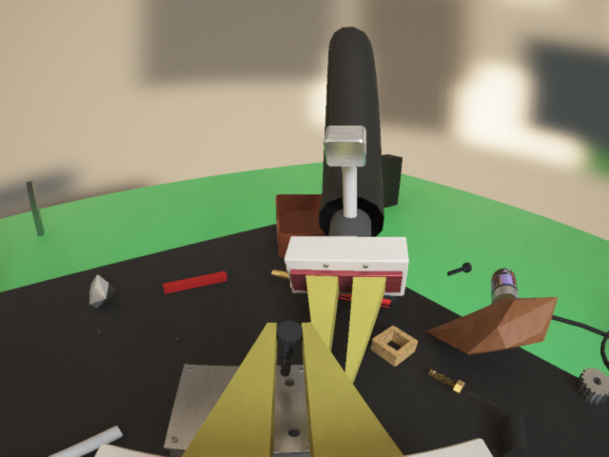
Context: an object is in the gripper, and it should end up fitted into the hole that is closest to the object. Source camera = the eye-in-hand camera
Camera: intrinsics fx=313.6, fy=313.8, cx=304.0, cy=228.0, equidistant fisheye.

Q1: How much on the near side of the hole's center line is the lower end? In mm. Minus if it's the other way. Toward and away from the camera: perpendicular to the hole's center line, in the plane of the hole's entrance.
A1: 0.9
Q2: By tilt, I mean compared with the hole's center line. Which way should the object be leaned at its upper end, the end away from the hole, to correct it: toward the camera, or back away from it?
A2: Back away from it
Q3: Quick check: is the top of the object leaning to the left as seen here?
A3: No.
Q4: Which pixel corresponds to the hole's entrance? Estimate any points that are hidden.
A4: [289, 382]
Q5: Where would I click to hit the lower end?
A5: [285, 373]
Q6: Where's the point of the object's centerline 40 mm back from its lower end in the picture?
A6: [289, 332]
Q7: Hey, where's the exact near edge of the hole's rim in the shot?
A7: [289, 386]
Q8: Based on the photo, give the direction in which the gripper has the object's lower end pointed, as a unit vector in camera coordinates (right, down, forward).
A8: [-0.11, 0.85, 0.51]
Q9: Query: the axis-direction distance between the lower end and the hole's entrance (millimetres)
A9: 10.4 mm
